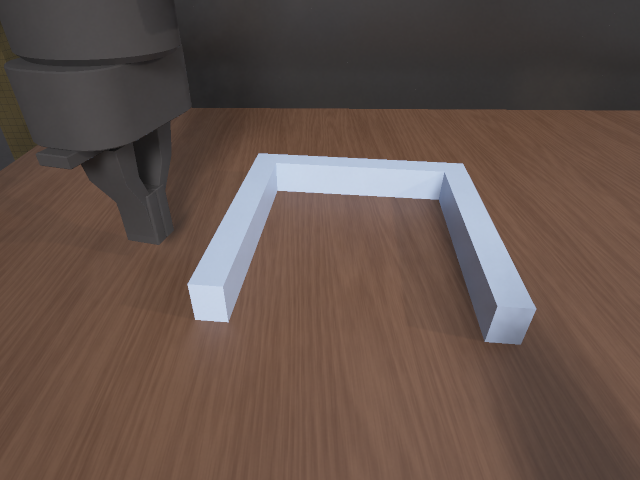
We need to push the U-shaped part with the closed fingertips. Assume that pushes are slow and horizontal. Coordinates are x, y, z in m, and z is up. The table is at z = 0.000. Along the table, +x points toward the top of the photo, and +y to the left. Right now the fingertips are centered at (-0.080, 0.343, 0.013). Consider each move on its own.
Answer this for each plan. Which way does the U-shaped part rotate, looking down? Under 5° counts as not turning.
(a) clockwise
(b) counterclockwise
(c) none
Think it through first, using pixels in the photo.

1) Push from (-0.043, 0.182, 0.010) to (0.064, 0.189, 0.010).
Center of mass: (357, 209)
Path: (400, 212) to (373, 153)
Looking along the push, its line passes 0.030 m right of the center of mass.
Pushing on the right turns it counterclockwise.
Answer: b

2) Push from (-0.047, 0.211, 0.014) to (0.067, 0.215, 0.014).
Center of mass: (357, 209)
Path: (360, 210) to (345, 147)
Looking along the push, its line passes 0.001 m right of the center of mass.
That leaves almost no lever to turn it.
Answer: c

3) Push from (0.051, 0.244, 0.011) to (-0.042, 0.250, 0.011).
Center of mass: (357, 209)
Path: (313, 157) to (304, 209)
Looking along the push, its line passes 0.037 m right of the center of mass.
Pushing on the right turns it counterclockwise.
Answer: b

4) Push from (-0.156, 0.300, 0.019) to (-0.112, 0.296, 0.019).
Center of mass: (357, 209)
Path: (186, 318) to (215, 260)
Looking along the push, its line passes 0.077 m left of the center of mass.
Pushing on the left turns it clockwise.
Answer: a

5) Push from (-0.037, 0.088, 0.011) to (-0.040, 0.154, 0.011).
Center of mass: (357, 209)
Path: (530, 209) to (438, 210)
Looking along the push, its line passes 0.001 m left of the center of mass.
That leaves almost no lever to turn it.
Answer: c

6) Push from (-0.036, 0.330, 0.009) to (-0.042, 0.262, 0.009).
Center of mass: (357, 209)
Path: (192, 205) to (286, 211)
Looking along the push, its line passes 0.004 m right of the center of mass.
That leaves almost no lever to turn it.
Answer: c

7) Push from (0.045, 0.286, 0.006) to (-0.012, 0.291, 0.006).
Center of mass: (357, 209)
Path: (265, 164) to (251, 194)
Looking along the push, its line passes 0.082 m right of the center of mass.
Pushing on the right turns it counterclockwise.
Answer: b

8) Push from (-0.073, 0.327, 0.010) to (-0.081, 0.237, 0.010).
Center of mass: (357, 209)
Path: (180, 233) to (321, 242)
Looking along the push, its line passes 0.040 m right of the center of mass.
Pushing on the right turns it counterclockwise.
Answer: b
